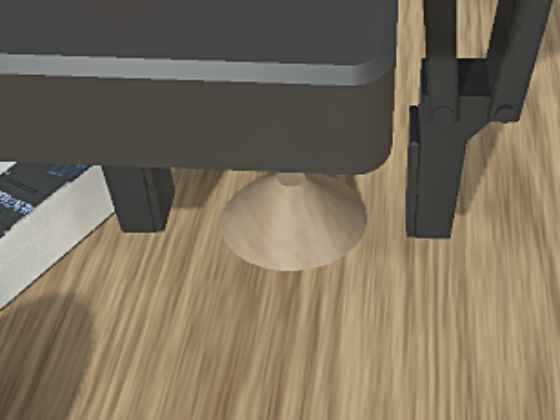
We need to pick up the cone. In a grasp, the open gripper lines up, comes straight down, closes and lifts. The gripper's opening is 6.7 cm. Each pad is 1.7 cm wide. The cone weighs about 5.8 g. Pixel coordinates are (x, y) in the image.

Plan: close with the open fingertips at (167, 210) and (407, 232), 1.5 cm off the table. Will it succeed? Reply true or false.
false
